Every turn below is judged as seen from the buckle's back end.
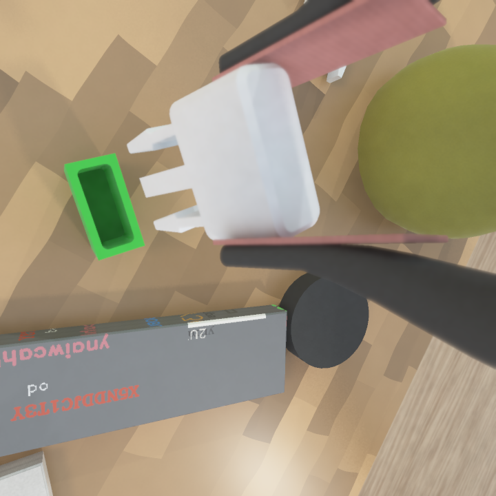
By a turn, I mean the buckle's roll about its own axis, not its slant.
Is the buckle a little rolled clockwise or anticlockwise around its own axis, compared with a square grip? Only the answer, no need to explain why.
anticlockwise
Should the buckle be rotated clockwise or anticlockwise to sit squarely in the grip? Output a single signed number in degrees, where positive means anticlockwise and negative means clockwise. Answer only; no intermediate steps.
-20.6
